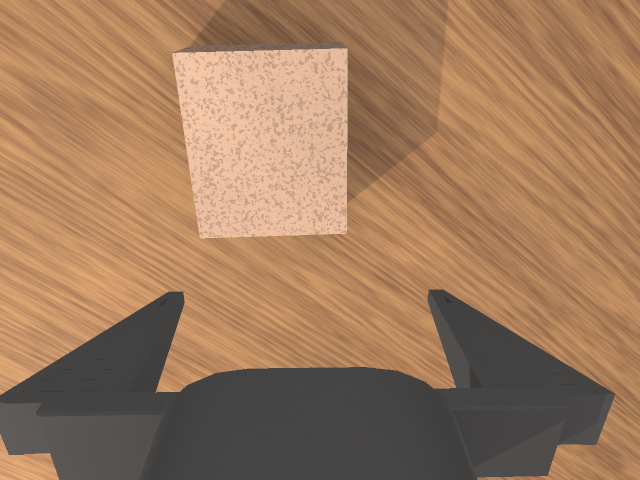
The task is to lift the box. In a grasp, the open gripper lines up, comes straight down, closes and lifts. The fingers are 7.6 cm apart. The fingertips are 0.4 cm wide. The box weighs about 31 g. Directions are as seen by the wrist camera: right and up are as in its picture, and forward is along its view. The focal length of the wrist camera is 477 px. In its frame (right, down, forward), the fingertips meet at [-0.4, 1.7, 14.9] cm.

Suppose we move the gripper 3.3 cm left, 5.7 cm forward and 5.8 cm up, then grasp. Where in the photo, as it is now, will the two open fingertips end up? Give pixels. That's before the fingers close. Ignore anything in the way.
[146, 145] and [323, 145]

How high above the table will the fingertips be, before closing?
0.2 cm

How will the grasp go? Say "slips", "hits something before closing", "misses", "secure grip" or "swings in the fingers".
hits something before closing
